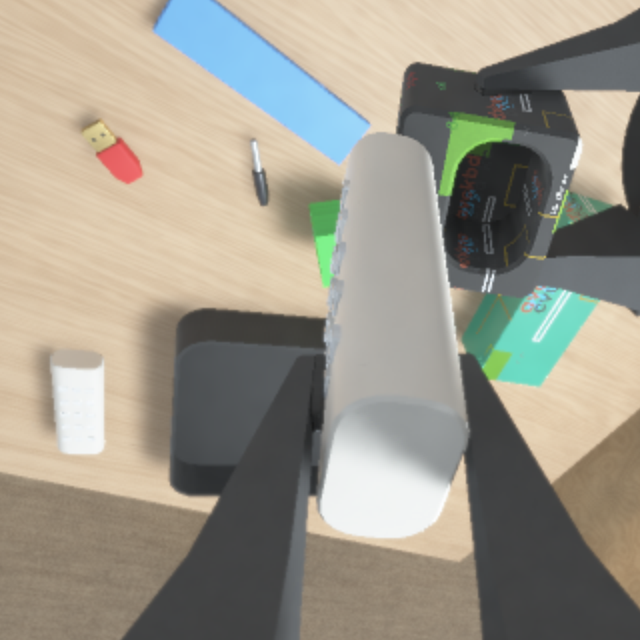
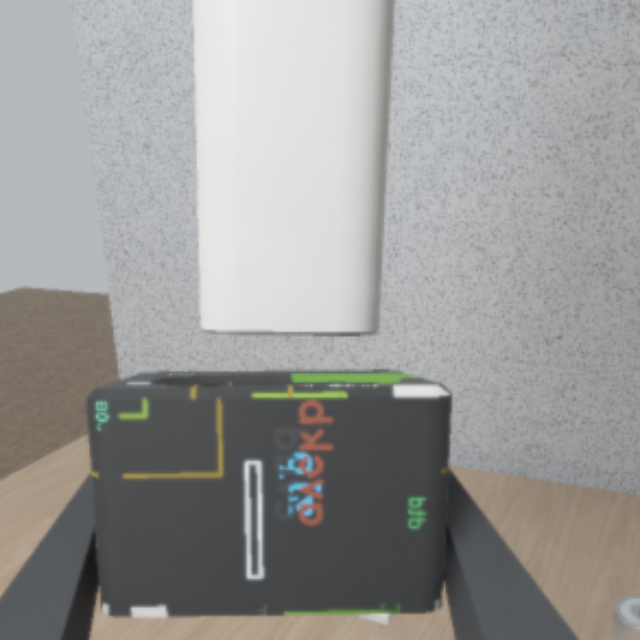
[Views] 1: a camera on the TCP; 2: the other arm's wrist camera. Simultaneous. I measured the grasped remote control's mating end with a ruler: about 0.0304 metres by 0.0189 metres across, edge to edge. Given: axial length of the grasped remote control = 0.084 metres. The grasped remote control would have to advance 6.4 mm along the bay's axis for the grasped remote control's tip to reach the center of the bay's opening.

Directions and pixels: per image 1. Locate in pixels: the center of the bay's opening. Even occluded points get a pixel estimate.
[493, 212]
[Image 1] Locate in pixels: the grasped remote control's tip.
[383, 198]
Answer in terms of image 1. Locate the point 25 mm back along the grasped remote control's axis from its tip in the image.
[384, 256]
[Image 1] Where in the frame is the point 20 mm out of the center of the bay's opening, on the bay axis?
[499, 256]
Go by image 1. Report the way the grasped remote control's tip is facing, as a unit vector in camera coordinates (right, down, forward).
[-0.05, -0.70, 0.71]
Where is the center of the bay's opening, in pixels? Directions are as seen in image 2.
[278, 379]
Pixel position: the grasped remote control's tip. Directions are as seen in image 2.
[289, 332]
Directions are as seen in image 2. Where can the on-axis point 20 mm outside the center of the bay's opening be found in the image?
[277, 226]
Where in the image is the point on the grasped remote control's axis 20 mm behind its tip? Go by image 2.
[291, 206]
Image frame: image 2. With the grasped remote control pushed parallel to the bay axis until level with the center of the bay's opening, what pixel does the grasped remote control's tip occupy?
[290, 369]
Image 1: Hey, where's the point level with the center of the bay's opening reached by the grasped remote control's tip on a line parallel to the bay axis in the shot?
[385, 185]
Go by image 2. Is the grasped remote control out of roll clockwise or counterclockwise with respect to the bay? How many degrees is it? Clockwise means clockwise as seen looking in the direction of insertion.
4° clockwise
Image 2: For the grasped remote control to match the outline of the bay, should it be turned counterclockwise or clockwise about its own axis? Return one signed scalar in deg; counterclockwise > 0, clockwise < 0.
4
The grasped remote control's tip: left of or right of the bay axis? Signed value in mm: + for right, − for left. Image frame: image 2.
1.8
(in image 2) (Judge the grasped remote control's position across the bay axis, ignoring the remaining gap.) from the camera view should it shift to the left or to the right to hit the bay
to the left
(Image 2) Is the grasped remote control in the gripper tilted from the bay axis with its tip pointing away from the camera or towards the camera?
away
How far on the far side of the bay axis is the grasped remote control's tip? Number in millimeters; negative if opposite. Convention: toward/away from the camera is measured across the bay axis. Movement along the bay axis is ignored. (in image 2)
26.8
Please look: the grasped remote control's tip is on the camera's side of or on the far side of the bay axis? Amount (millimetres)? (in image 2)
26.8 mm to the far side
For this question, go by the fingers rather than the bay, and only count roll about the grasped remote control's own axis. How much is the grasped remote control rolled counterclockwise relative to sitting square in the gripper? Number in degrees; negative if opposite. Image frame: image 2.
-12
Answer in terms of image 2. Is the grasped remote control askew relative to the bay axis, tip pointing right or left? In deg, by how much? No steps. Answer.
1° left
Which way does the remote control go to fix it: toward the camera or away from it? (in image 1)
Away from the camera, 7.5 mm.
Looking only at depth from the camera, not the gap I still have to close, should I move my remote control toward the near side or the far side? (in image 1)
Toward the far side.
